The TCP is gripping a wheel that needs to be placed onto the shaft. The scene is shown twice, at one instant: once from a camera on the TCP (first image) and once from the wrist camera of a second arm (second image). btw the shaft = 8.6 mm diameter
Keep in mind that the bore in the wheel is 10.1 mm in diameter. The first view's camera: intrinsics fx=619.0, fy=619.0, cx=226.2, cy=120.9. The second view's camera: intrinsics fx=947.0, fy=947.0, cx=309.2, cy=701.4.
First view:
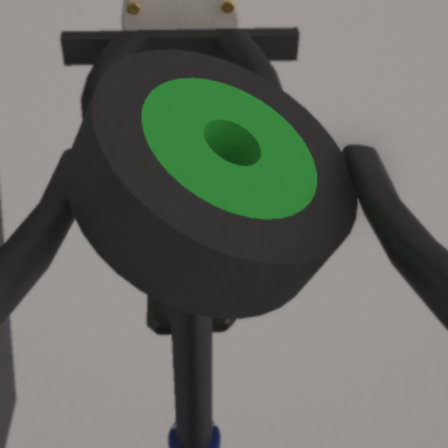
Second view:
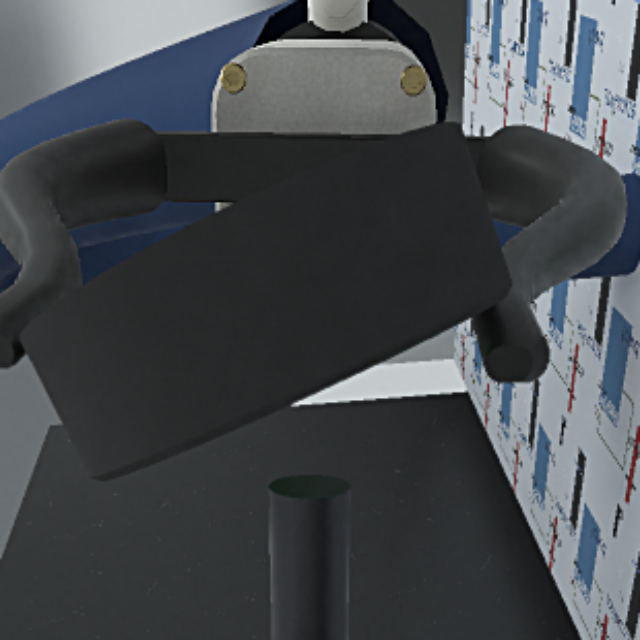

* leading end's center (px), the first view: (196, 201)
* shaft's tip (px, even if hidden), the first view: (189, 231)
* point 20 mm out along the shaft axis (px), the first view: (187, 141)
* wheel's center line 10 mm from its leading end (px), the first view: (220, 162)
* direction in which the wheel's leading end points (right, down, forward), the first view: [-0.42, 0.71, 0.57]
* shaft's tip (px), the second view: (309, 486)
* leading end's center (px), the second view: (298, 388)
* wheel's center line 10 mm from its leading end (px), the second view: (256, 289)
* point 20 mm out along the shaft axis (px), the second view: (309, 275)
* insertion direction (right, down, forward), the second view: [0.00, 0.87, 0.49]
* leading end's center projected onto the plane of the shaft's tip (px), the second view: (298, 479)
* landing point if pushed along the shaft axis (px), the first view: (196, 241)

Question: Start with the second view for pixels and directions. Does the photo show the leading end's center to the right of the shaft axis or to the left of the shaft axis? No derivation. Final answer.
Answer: left

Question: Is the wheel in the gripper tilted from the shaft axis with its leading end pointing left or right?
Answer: right

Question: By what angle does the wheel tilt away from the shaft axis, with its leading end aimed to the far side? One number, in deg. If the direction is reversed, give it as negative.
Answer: -8

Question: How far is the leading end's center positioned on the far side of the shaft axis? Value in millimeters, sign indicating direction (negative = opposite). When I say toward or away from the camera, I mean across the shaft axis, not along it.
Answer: 2.5

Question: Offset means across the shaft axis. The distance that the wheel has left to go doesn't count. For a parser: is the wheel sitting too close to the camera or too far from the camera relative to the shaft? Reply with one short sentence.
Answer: It is too far from the camera.

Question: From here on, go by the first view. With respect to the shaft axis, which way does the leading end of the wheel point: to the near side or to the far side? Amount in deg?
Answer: far side, 7 deg

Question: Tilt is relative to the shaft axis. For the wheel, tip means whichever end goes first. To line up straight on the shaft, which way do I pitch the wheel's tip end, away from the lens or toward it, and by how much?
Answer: Toward the lens, 7°
